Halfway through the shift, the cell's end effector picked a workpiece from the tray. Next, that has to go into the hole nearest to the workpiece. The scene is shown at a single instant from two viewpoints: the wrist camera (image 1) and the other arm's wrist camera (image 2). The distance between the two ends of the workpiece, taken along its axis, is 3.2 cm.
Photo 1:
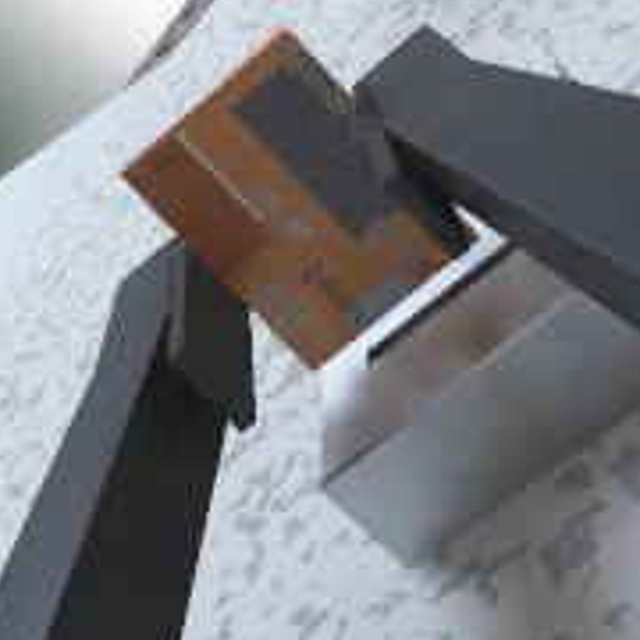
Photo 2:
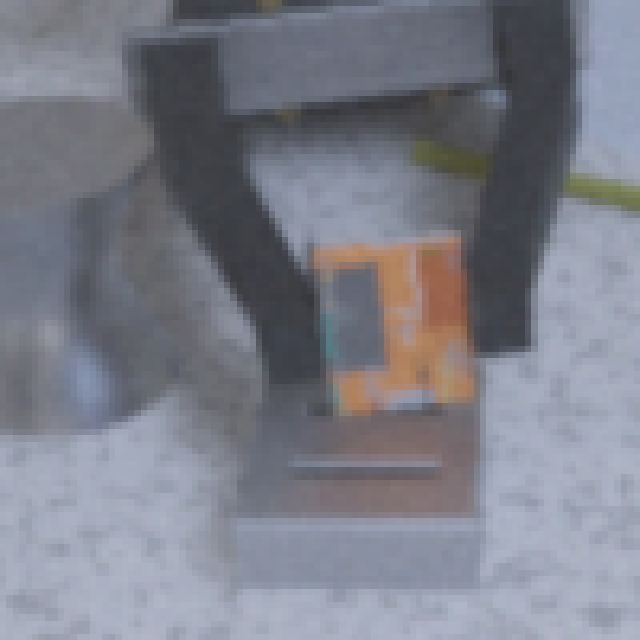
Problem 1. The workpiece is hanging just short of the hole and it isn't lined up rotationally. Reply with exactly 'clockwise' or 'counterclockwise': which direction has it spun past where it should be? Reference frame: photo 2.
counterclockwise
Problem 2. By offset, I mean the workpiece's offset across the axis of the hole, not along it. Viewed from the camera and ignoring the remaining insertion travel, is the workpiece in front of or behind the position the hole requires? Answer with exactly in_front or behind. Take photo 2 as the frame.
in_front
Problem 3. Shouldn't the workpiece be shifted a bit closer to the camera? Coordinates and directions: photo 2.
No
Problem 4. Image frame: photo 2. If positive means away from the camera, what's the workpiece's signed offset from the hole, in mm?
-2 mm
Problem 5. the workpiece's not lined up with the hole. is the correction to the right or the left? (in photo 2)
to the left
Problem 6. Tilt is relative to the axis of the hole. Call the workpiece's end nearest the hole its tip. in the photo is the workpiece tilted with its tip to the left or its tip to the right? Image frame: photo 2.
right
